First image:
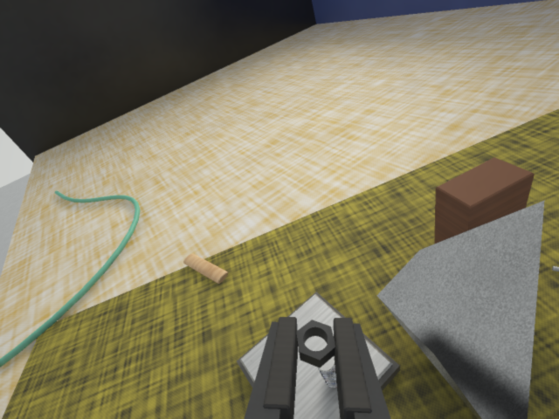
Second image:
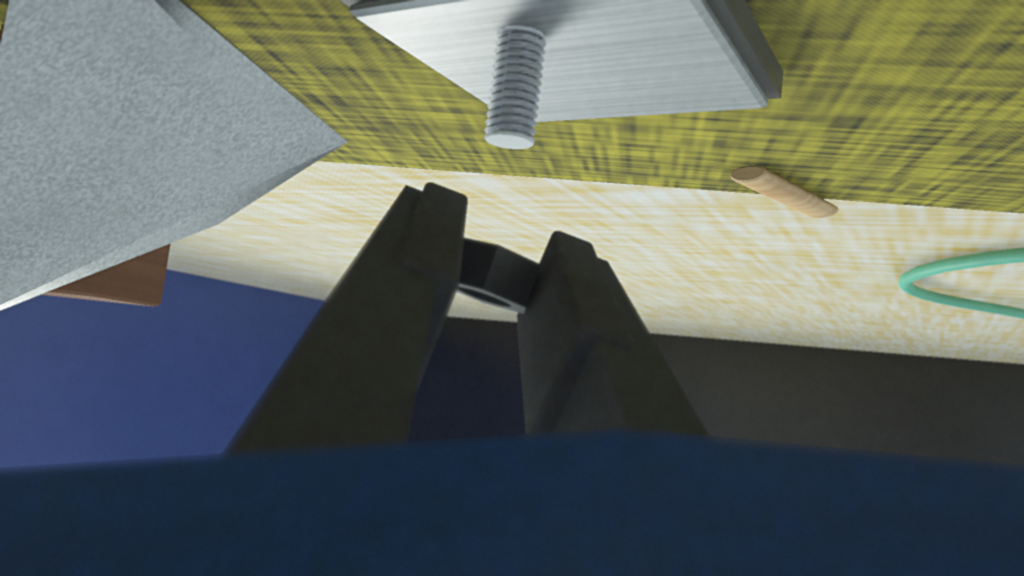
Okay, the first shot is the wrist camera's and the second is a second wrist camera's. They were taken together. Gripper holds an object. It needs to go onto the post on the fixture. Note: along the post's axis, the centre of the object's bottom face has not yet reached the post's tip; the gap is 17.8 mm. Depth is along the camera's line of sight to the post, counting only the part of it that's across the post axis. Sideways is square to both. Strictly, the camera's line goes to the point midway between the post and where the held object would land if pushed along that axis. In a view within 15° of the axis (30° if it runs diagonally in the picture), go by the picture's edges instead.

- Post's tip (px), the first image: (325, 361)
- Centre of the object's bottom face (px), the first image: (315, 347)
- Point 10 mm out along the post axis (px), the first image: (320, 350)
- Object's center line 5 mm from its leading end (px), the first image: (315, 341)
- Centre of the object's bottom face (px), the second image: (498, 253)
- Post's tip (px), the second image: (509, 142)
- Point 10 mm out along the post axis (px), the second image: (501, 205)
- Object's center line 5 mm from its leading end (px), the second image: (487, 285)
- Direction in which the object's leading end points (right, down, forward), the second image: [0.32, -0.94, 0.15]
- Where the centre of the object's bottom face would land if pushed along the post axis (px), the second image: (512, 137)
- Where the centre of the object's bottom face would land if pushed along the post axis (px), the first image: (325, 368)

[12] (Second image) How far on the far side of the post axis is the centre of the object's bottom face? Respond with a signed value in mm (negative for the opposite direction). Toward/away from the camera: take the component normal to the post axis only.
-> -2.7

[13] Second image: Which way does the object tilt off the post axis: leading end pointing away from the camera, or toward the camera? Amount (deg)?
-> Away, 2°

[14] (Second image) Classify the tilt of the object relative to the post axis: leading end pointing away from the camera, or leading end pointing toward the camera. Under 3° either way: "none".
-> none

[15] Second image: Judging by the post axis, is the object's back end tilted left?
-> Yes

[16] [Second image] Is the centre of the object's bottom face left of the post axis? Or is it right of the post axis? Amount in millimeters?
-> Right, 0.4 mm
